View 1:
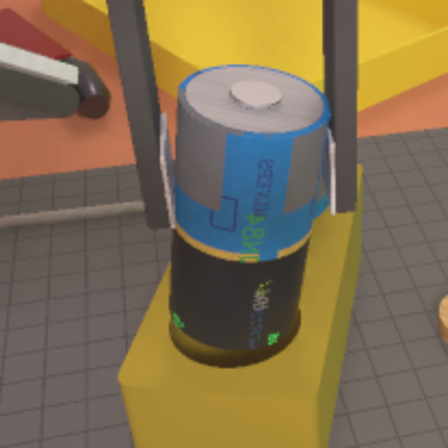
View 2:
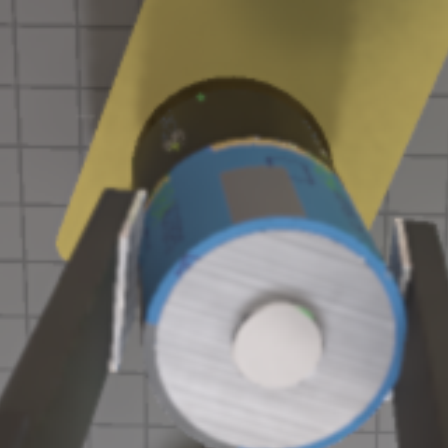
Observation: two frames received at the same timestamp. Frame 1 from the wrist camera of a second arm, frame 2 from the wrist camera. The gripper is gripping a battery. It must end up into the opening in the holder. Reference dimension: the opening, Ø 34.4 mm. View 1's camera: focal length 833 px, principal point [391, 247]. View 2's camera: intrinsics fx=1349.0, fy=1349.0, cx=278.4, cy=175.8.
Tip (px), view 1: [234, 306]
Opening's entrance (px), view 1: [235, 320]
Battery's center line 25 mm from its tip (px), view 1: [242, 230]
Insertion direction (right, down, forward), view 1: [-0.03, 0.78, 0.62]
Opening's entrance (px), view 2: [232, 175]
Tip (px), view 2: [230, 185]
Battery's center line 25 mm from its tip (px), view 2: [246, 238]
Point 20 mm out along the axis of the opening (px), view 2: [224, 213]
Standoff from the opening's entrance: 5.0 mm
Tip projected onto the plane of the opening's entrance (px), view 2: [232, 175]
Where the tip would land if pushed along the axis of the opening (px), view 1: [235, 320]
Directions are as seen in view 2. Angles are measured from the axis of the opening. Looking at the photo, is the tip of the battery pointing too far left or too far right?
It's pointing too far left.
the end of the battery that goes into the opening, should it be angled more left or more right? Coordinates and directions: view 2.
right
